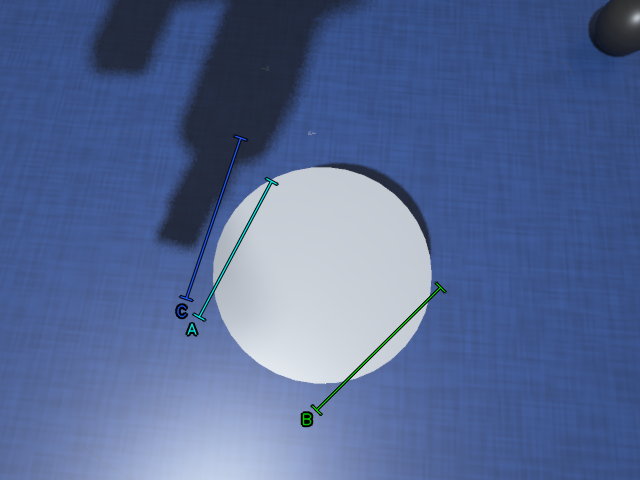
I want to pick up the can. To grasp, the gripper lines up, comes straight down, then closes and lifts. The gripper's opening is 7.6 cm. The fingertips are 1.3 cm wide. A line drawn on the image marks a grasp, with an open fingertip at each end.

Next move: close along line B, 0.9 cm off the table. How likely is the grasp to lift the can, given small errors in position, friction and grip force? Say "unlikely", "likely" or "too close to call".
unlikely
